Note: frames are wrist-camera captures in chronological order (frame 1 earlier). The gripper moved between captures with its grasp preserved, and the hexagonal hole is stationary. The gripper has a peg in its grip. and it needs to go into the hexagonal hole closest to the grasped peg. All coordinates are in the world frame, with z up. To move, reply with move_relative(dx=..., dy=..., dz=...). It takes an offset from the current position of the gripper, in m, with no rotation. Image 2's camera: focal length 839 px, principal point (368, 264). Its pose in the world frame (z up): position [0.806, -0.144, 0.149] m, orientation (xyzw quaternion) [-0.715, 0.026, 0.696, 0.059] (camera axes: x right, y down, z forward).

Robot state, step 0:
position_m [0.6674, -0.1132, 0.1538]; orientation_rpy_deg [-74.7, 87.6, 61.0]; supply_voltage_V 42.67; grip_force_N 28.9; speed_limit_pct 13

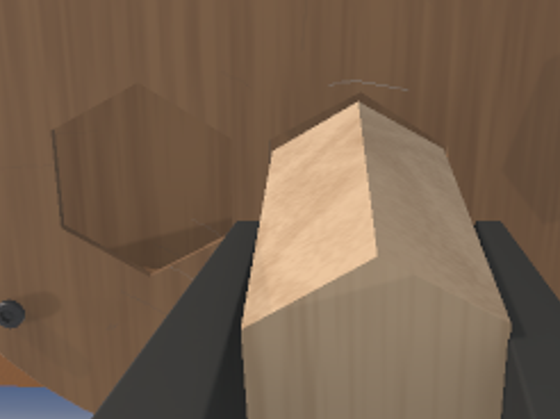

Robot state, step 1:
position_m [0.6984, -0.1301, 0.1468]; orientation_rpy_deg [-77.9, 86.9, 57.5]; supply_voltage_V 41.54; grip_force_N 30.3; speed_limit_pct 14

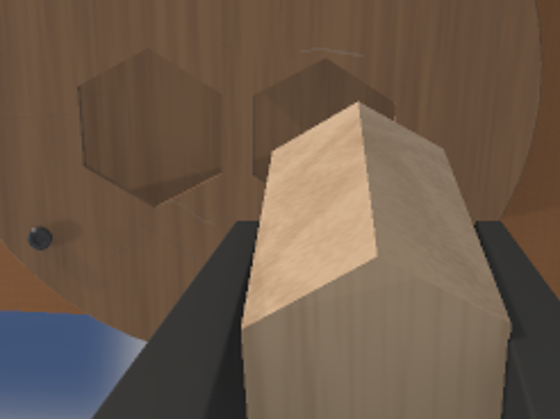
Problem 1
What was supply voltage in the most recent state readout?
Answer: 41.54 V
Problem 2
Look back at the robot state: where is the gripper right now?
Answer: [0.6984, -0.1301, 0.1468]
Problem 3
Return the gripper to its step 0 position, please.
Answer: move_relative(dx=-0.0310, dy=0.0169, dz=0.0070)
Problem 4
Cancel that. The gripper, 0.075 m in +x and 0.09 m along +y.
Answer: move_relative(dx=0.0750, dy=0.0900, dz=0.0000)
